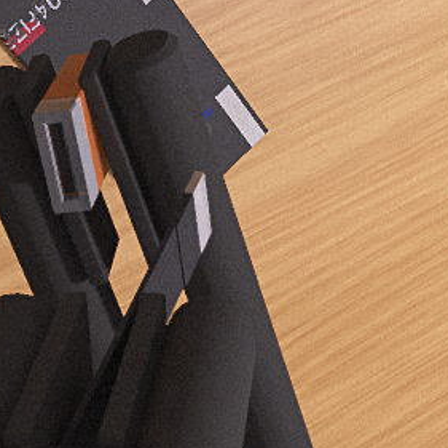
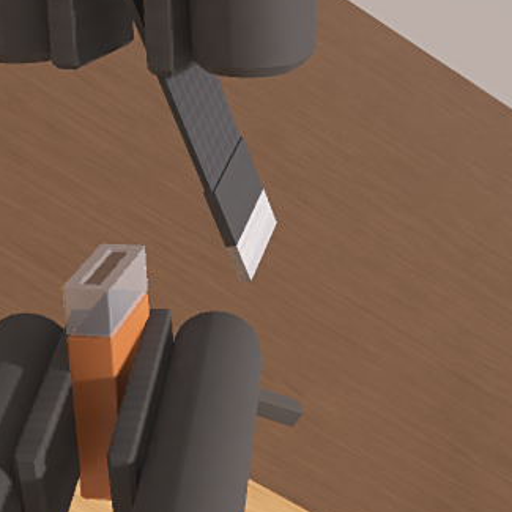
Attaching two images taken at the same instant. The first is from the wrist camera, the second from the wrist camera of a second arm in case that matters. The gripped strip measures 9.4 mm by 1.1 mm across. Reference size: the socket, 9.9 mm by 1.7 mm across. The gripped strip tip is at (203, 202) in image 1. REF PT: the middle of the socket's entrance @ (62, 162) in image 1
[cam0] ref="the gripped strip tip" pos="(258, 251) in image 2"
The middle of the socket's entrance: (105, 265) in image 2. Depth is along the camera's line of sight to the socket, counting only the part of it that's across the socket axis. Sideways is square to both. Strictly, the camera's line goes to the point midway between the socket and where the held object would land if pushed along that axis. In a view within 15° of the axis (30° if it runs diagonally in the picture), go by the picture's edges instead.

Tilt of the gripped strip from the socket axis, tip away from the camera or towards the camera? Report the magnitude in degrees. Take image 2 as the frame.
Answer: 11° away
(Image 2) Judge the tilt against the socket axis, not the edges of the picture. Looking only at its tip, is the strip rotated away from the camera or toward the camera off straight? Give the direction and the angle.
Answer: Away from the camera, 11°
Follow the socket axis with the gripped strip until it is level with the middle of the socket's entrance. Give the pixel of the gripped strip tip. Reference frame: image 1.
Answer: (207, 188)
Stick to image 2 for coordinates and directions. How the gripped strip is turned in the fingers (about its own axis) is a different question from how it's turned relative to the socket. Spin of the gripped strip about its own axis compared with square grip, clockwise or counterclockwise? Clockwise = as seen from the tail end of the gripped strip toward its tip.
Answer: Counterclockwise
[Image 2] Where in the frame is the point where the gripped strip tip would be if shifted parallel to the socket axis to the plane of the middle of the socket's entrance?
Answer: (259, 292)
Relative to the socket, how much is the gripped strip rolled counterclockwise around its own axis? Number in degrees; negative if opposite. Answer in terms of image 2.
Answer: -7
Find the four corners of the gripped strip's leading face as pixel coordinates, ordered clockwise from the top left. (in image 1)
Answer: (194, 170), (204, 172), (211, 232), (202, 230)
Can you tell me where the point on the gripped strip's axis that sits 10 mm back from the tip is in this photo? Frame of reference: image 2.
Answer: (223, 164)
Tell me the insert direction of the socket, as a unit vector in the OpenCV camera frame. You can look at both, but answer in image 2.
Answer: [0.00, 0.92, 0.38]
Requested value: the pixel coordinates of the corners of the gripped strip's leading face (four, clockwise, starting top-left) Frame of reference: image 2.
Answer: (266, 224), (276, 222), (251, 280), (240, 281)
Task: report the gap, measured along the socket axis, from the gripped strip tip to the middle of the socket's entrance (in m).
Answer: 0.0042
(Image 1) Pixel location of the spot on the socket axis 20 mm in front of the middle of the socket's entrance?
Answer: (26, 231)
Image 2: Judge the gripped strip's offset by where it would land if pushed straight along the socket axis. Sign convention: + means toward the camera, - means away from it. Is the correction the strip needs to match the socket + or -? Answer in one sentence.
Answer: The correction is -.
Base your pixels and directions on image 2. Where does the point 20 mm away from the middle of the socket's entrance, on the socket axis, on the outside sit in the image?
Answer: (90, 71)
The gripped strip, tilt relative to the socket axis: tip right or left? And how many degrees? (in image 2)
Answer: 18° right
